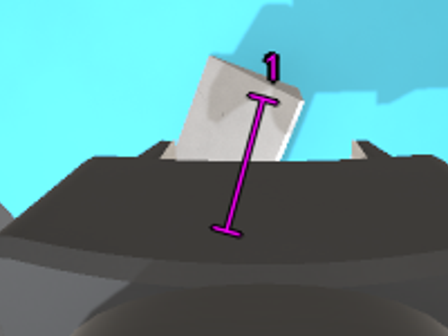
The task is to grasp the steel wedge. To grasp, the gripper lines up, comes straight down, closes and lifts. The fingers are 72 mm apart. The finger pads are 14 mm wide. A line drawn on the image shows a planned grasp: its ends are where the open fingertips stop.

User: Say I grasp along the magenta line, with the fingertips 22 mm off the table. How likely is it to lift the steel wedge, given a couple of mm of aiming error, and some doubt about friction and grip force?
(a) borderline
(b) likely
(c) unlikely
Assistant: c
